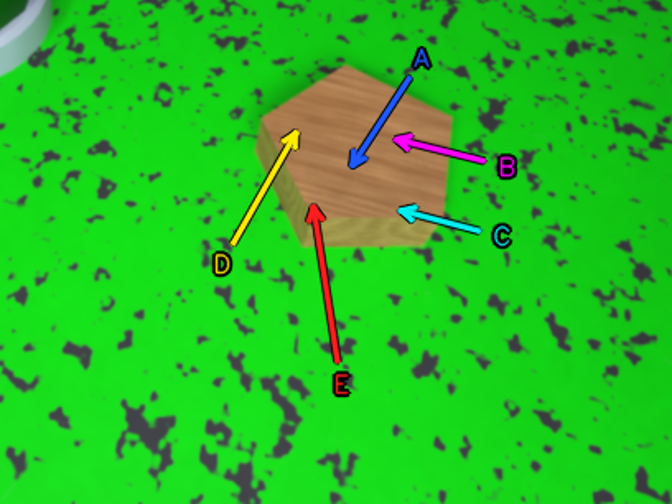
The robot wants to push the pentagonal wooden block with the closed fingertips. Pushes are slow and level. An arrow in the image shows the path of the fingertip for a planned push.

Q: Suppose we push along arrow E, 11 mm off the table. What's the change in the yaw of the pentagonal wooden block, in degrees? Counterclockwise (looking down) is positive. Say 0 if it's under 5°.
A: -10
